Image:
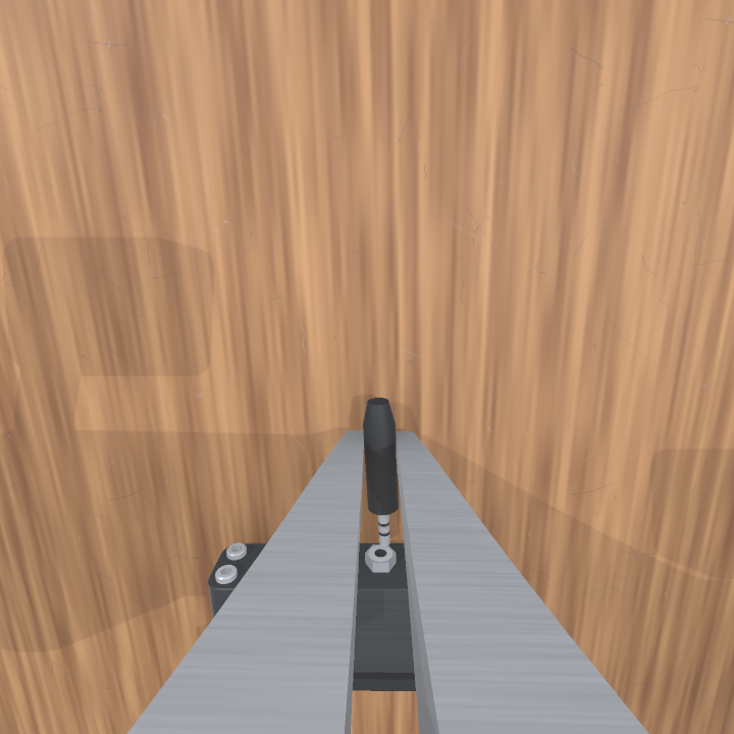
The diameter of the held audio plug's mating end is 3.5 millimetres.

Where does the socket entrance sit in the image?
(380, 553)

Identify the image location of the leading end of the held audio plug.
(385, 544)

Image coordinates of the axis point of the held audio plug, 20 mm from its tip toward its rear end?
(382, 489)

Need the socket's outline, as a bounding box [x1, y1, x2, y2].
[374, 549, 386, 557]

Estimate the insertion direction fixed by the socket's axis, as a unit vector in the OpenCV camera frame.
[0.02, 0.96, 0.27]

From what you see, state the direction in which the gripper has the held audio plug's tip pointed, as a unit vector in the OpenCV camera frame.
[0.05, 0.96, 0.27]

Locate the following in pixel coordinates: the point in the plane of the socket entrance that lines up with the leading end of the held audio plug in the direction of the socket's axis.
(385, 547)

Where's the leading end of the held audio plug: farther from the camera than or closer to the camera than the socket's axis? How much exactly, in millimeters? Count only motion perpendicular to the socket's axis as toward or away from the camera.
3 mm farther

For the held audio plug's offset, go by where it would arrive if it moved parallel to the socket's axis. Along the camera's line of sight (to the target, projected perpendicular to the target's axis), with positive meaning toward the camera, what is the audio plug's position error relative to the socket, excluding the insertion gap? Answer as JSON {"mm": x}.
{"mm": -3}

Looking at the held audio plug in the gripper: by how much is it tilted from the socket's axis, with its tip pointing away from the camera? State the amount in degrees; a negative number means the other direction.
0

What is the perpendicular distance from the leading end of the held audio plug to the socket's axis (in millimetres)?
3
